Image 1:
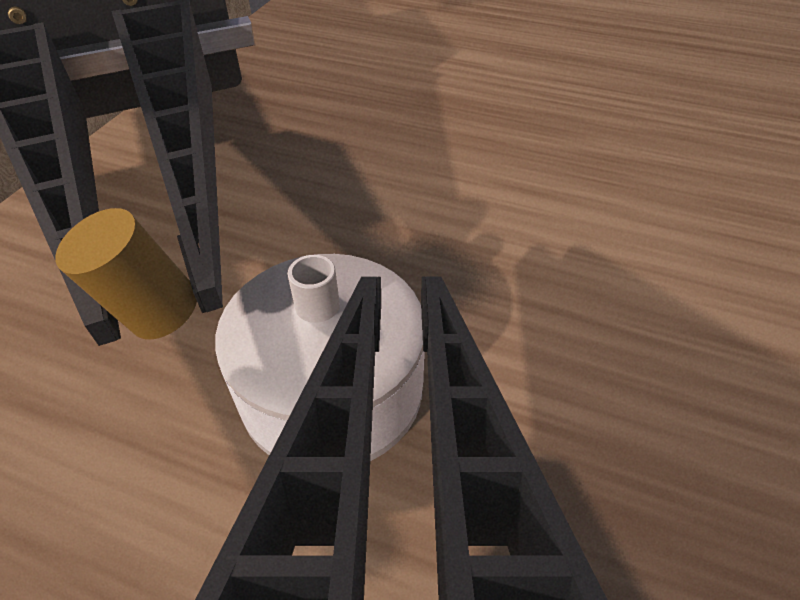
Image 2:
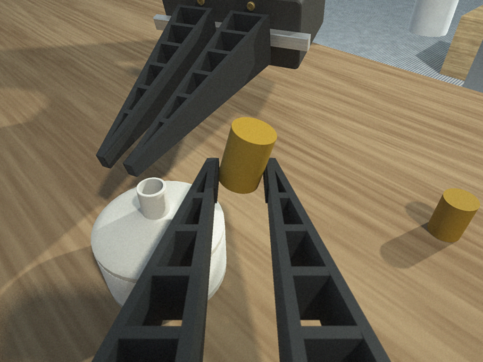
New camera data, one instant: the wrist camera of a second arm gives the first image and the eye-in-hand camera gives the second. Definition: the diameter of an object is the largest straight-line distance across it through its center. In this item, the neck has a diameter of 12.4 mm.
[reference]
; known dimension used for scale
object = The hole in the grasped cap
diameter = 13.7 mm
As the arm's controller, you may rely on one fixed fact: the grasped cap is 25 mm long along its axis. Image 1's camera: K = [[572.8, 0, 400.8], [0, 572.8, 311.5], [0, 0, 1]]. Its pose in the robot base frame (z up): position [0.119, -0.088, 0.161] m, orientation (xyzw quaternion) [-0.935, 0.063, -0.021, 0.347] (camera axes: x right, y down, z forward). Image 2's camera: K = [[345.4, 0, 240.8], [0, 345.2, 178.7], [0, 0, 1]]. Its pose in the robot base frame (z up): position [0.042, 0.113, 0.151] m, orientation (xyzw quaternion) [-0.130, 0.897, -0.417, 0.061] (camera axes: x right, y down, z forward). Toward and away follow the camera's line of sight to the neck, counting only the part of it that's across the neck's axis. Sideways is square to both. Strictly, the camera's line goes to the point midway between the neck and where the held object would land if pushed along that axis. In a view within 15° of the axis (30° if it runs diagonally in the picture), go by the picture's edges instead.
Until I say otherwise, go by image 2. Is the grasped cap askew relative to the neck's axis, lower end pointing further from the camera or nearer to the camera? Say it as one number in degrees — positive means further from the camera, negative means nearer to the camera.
3

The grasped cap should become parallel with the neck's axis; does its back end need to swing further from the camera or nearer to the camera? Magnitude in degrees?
3 deg further

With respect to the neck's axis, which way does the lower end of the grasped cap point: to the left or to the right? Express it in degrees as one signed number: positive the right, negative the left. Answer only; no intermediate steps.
-14

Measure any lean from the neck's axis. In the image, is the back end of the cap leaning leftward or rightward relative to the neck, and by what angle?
Rightward, 14°
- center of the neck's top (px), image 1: x=311, y=270
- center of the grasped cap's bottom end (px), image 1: x=164, y=308
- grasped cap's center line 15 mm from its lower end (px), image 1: x=125, y=269
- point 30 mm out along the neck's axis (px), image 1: x=294, y=174
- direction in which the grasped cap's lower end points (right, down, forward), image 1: [0.24, 0.56, 0.79]
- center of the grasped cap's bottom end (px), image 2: x=238, y=179
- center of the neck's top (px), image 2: x=151, y=186
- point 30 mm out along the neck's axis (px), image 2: x=137, y=124
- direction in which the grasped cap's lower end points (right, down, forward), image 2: [-0.25, 0.74, 0.63]
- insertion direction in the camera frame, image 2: [0.00, 0.76, 0.64]
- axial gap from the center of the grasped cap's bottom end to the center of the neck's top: 3 mm
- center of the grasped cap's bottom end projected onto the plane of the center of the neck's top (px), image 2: x=238, y=185
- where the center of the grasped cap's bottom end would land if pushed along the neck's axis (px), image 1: x=168, y=317

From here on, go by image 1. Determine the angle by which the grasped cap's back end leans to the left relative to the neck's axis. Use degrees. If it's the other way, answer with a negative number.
14

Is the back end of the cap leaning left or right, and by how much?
Left, 14°
